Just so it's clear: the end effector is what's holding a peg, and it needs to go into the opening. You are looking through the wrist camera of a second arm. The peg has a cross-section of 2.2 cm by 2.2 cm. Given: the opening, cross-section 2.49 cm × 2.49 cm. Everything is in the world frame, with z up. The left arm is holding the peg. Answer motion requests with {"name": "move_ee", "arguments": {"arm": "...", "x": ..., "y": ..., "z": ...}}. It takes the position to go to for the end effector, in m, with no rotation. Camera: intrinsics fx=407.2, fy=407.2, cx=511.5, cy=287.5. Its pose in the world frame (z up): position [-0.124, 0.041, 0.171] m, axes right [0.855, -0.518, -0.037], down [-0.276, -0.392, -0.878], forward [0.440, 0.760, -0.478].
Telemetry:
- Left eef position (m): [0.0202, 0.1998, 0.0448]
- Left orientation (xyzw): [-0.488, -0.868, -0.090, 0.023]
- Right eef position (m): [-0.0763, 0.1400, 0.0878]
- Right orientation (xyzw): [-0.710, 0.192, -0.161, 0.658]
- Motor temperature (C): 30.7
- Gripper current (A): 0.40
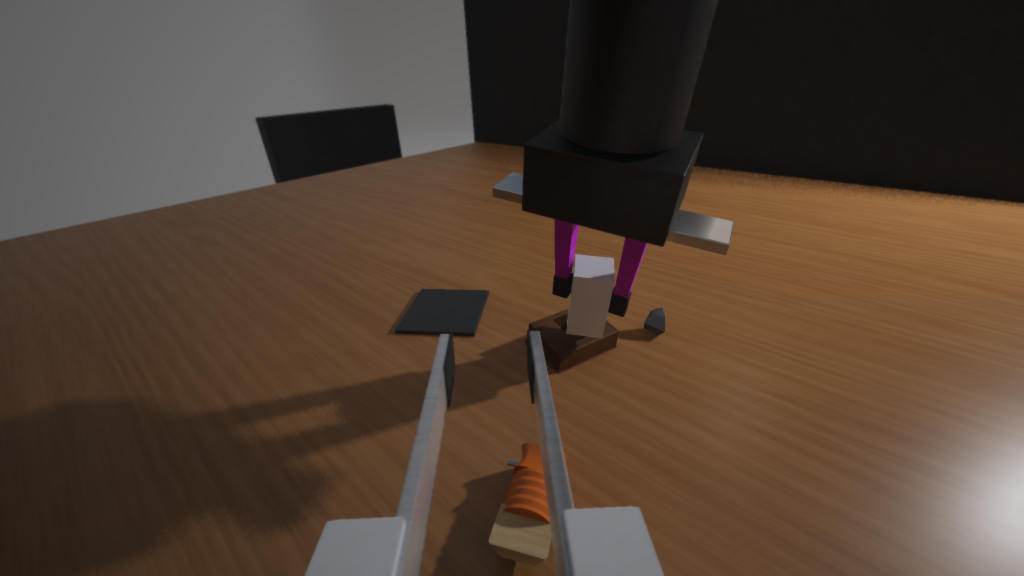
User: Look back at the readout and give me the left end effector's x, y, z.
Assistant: [0.0202, 0.1998, 0.0448]
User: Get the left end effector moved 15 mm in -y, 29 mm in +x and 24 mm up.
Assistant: {"name": "move_ee", "arguments": {"arm": "left", "x": 0.0492, "y": 0.1848, "z": 0.0688}}
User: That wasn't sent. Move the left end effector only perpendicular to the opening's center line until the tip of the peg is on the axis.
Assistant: {"name": "move_ee", "arguments": {"arm": "left", "x": 0.0250, "y": 0.2099, "z": 0.0462}}
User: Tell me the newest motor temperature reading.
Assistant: 30.7 C
